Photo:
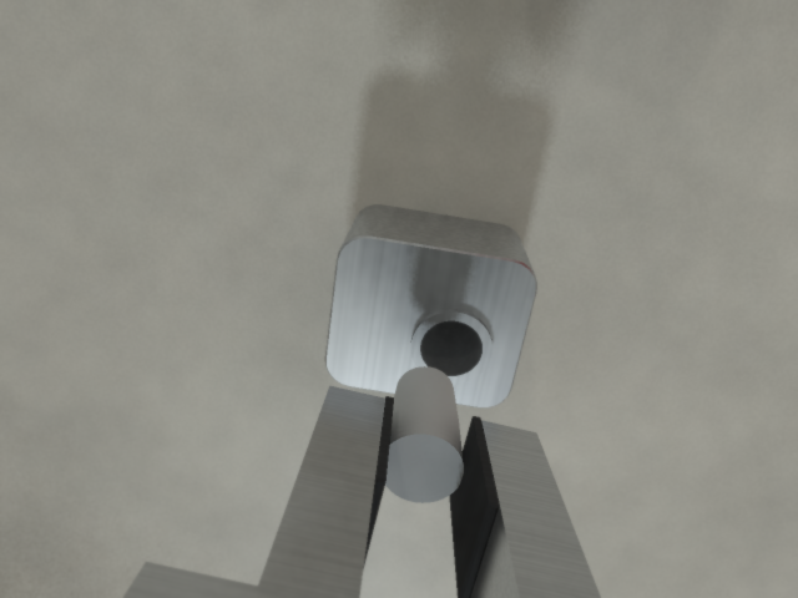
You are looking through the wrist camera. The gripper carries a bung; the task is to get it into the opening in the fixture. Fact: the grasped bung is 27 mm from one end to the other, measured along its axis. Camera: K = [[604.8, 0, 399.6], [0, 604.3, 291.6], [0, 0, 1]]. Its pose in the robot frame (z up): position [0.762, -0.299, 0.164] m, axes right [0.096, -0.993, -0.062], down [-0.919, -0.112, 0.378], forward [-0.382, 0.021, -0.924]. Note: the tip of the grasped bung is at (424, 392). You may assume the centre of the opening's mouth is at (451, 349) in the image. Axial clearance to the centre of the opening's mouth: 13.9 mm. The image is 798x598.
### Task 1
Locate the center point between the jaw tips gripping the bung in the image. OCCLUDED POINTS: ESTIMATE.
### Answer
(422, 447)

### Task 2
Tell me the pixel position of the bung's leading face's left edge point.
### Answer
(396, 391)

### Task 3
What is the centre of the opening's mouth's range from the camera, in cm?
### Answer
14.8 cm

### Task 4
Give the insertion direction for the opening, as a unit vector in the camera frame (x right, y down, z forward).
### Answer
[0.06, -0.38, 0.92]

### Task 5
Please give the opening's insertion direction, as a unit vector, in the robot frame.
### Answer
[0.00, 0.00, -1.00]

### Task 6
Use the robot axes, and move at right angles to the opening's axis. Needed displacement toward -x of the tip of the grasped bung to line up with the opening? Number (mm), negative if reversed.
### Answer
-4.3

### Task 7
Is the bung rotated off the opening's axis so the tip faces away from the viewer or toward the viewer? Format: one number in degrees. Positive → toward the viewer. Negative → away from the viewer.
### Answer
0

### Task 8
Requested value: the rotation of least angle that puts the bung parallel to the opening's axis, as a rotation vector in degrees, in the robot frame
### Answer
[0, 0, 0]

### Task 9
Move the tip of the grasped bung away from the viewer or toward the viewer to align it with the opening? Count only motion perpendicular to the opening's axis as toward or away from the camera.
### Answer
toward
